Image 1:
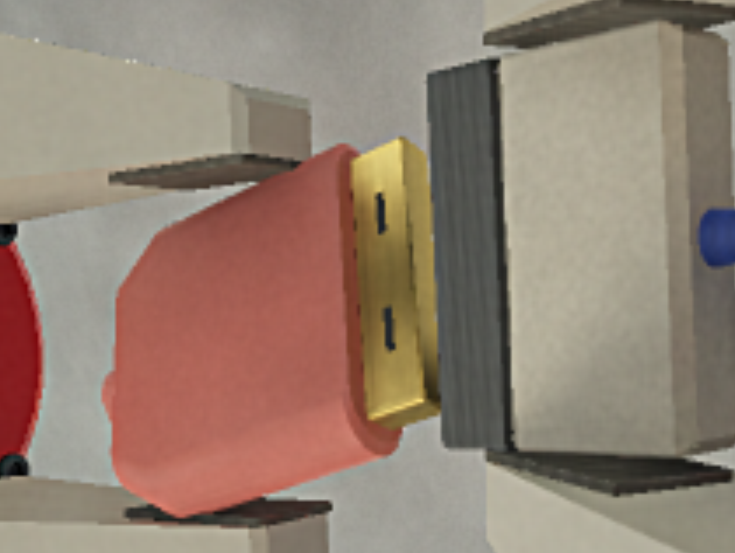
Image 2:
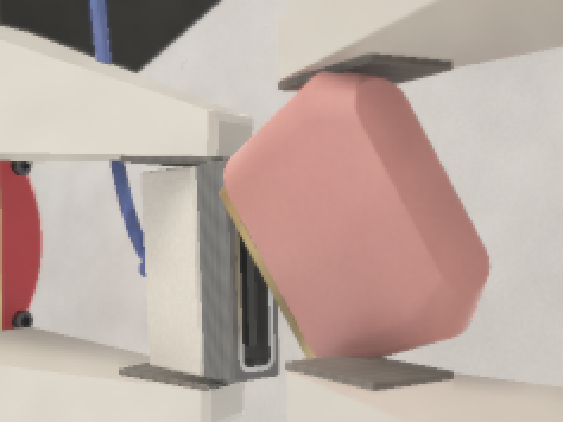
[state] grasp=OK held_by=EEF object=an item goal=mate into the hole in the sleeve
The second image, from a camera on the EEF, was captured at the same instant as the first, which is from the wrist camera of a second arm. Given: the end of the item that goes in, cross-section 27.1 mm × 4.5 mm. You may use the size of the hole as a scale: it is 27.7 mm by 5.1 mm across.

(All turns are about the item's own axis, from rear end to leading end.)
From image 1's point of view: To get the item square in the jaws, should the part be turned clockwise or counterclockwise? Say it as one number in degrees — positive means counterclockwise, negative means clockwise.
+21.9

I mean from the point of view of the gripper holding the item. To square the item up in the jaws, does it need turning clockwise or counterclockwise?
clockwise

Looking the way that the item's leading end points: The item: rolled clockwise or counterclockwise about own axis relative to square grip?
counterclockwise

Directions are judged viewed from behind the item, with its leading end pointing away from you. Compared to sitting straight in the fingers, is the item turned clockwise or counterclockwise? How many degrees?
counterclockwise, 21.9 degrees
